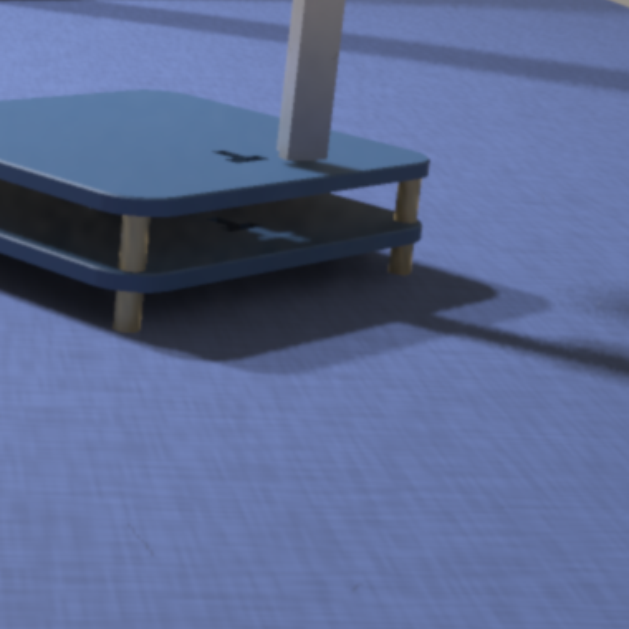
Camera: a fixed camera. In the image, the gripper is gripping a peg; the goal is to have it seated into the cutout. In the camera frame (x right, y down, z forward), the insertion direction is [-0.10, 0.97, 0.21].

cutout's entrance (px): [235, 156]
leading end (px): [294, 155]
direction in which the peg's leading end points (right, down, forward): [-0.10, 0.97, 0.21]
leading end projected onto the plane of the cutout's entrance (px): [294, 160]
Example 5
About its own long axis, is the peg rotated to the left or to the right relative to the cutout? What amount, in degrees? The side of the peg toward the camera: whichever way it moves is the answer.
left, 18°
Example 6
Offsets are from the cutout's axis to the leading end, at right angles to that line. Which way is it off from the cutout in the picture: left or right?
Right
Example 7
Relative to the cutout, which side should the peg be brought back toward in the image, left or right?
Left
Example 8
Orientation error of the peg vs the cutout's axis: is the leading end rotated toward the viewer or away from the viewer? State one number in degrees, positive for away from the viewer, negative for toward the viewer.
0
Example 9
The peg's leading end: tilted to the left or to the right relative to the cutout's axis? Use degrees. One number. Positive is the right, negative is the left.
0
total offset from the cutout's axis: 12.1 mm
